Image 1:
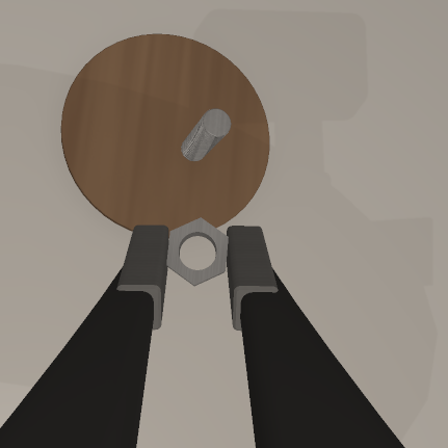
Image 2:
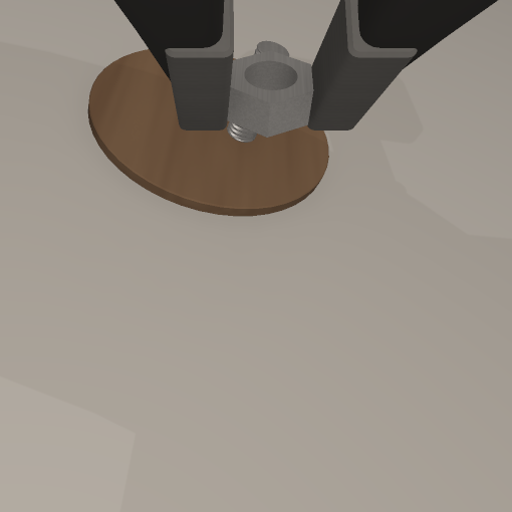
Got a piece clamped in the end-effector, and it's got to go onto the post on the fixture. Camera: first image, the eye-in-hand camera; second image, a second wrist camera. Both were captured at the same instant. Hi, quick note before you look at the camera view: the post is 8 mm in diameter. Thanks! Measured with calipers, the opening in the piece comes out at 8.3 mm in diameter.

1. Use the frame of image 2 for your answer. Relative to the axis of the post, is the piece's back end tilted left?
Yes
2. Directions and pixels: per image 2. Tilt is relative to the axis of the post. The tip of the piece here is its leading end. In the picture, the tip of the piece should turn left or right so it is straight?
left
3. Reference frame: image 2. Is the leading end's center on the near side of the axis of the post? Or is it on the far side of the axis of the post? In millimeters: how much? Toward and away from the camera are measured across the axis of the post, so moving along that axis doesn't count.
Near side, 35.8 mm
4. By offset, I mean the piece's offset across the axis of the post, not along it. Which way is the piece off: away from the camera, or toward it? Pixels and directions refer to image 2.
toward
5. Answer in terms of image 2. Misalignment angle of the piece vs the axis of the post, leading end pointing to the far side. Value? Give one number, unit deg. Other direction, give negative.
+4
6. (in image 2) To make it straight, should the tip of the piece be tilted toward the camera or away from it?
The tip should be tilted 4° toward the camera.
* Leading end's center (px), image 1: (197, 254)
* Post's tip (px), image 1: (217, 122)
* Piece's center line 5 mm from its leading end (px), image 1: (197, 251)
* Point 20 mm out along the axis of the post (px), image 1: (243, 92)
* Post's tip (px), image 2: (273, 49)
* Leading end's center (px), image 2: (267, 110)
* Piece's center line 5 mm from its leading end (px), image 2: (269, 84)
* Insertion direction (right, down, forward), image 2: [-0.26, 0.69, 0.68]
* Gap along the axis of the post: 7.6 mm
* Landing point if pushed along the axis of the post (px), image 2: (253, 144)
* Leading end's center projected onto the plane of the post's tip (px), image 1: (189, 257)
